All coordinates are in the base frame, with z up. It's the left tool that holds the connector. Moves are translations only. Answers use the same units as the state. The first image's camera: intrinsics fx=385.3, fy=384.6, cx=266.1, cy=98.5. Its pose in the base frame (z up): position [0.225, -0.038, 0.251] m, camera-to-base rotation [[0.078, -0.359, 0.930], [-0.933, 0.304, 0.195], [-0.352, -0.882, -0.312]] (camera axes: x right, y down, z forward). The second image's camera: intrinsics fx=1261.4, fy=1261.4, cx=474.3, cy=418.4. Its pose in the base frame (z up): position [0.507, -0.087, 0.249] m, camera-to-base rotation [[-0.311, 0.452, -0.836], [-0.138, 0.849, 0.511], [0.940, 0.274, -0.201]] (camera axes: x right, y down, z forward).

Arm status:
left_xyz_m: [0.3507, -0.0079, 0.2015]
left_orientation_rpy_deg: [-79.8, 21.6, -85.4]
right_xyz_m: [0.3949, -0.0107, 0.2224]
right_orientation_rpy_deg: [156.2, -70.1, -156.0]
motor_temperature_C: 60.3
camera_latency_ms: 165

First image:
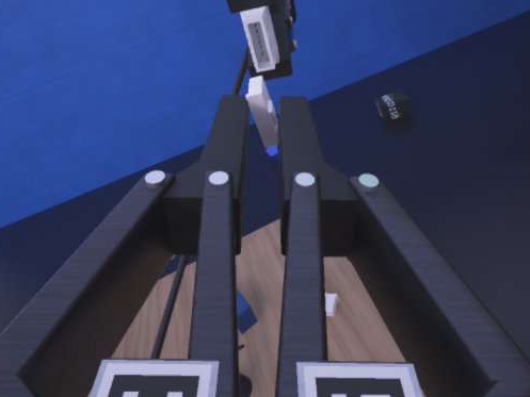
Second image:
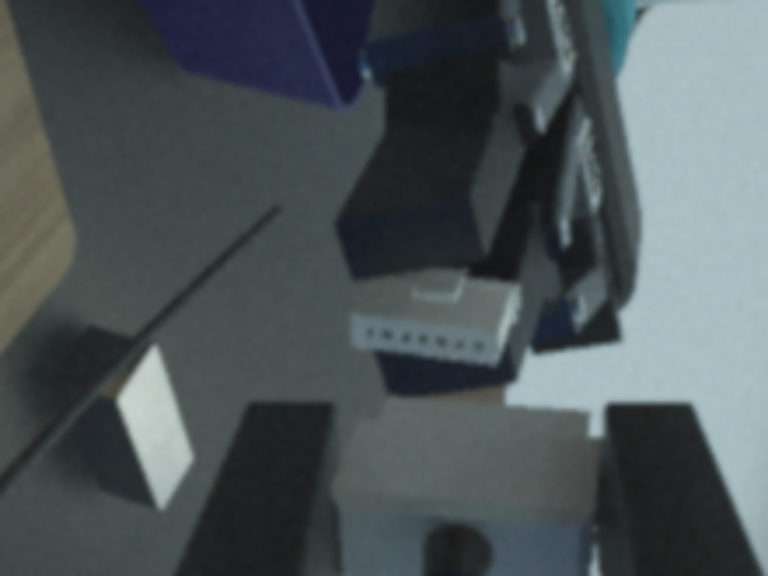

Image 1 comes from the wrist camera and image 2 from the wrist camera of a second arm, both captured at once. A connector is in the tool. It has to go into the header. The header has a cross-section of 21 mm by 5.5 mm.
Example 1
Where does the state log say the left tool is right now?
[0.3507, -0.0079, 0.2015]
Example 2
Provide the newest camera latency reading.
165 ms
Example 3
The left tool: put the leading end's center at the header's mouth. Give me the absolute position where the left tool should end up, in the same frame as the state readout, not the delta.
[0.3725, -0.0101, 0.2175]
